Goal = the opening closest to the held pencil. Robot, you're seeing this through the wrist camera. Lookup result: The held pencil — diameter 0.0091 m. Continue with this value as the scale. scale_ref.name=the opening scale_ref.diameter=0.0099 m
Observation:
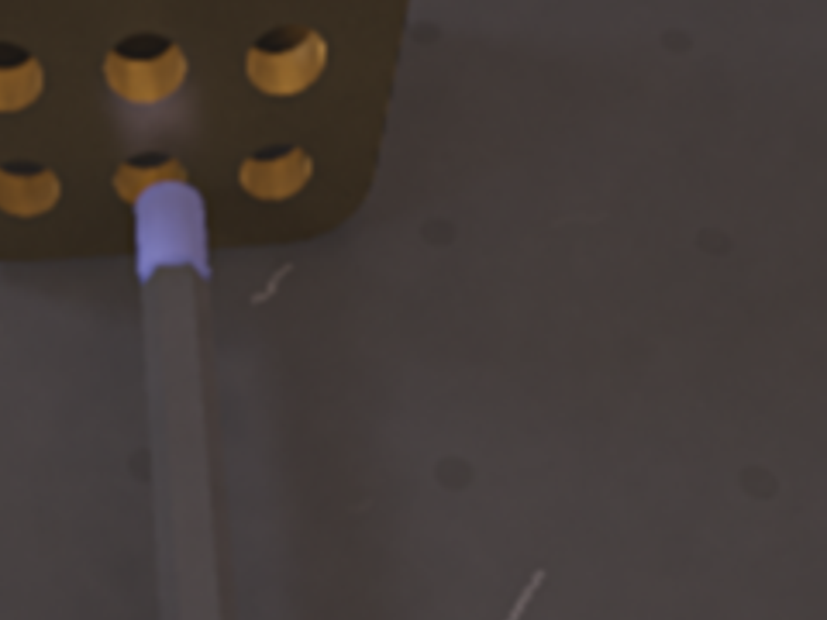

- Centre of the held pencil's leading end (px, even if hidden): [169, 202]
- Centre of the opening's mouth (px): [150, 180]
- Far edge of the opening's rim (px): [153, 206]
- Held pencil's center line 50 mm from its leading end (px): [191, 516]
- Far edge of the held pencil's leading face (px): [171, 221]
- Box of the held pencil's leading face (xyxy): [143, 182, 194, 221]
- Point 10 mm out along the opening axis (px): [156, 235]
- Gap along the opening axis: 4 mm
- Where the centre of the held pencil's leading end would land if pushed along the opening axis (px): [166, 178]
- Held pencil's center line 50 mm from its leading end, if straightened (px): [206, 516]
